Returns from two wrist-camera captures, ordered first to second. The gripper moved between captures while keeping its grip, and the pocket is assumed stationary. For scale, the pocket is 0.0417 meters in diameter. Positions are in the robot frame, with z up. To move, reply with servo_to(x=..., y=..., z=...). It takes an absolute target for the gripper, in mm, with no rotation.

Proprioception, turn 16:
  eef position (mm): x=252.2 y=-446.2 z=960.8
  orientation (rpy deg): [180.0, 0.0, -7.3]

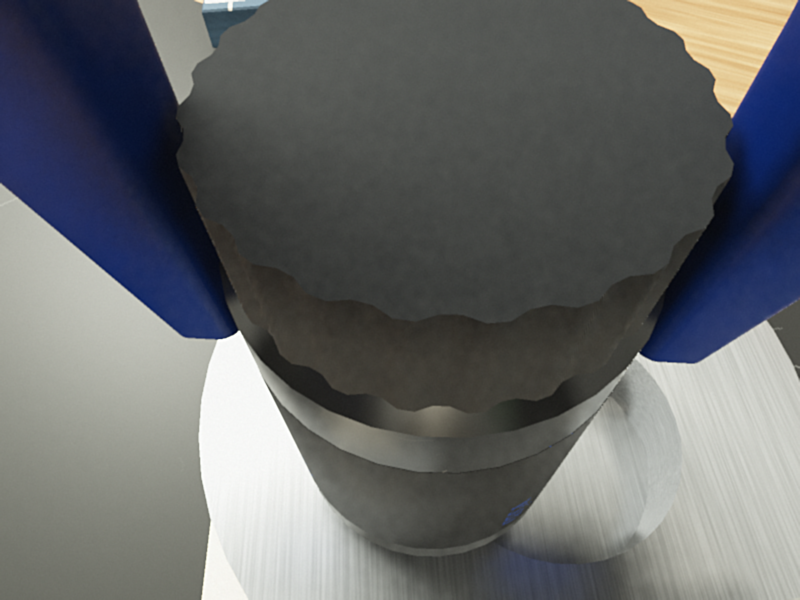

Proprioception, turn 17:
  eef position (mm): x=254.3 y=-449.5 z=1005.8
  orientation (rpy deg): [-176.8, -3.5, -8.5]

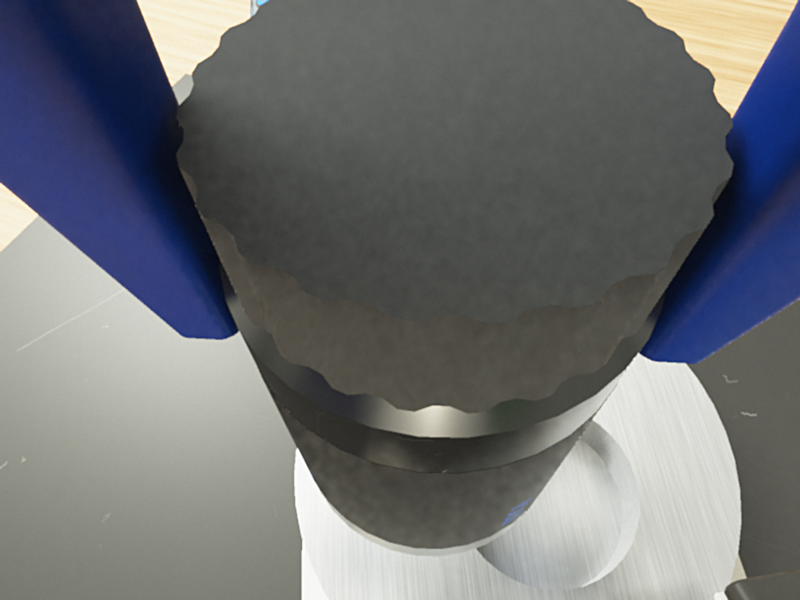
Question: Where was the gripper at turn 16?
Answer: x=252.2 y=-446.2 z=960.8
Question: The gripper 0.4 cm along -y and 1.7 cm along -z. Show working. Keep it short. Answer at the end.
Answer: Now at x=254.3 y=-449.5 z=1005.8
Move by x=0.0 y=-4.0 z=-17.0
x: 254.3 + 0.0 = 254.3
y: -449.5 - 4.0 = -453.5
z: 1005.8 - 17.0 = 988.8
Answer: servo_to(x=254.3, y=-453.5, z=988.8)
